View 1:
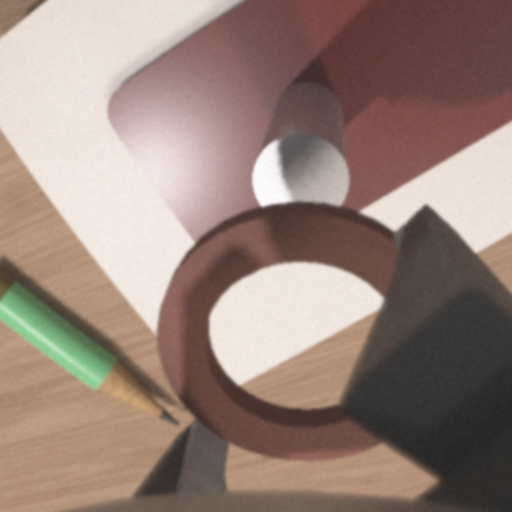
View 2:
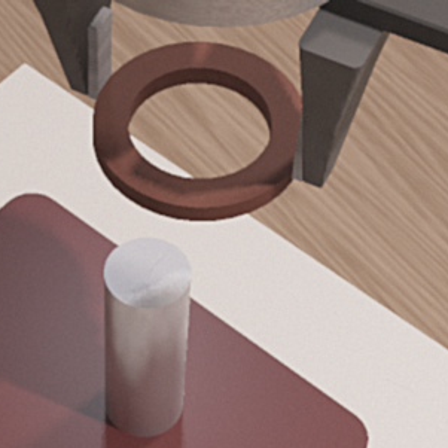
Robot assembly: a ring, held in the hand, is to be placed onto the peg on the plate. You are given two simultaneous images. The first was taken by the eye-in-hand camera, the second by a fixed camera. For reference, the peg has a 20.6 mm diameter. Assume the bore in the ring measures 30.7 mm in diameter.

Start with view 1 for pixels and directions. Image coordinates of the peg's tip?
(301, 180)

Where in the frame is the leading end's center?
(303, 333)

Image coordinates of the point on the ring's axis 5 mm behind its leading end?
(303, 350)

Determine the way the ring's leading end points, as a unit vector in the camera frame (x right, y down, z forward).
[-0.11, -0.32, 0.94]

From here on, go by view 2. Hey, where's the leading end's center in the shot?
(198, 137)

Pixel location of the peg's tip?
(147, 272)

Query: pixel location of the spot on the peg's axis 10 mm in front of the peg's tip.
(148, 247)

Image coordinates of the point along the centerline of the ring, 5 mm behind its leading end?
(199, 122)

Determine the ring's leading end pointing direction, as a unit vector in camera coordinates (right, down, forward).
[0.02, 0.54, 0.84]

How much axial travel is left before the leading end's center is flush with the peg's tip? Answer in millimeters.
44.1 mm

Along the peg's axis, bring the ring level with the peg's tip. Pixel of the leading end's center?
(190, 257)

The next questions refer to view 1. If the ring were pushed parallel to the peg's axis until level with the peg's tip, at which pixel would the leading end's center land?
(307, 228)

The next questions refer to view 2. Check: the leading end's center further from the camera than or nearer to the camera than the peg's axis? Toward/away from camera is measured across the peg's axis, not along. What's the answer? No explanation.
Further

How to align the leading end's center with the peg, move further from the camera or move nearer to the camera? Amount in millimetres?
4.9 mm nearer

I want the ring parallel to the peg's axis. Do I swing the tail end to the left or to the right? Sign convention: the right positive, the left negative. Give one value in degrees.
0

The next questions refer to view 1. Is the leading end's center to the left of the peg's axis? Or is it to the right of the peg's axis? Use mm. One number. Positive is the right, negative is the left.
2.2

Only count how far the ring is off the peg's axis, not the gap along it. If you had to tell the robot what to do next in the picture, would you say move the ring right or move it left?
I'd say move it left.
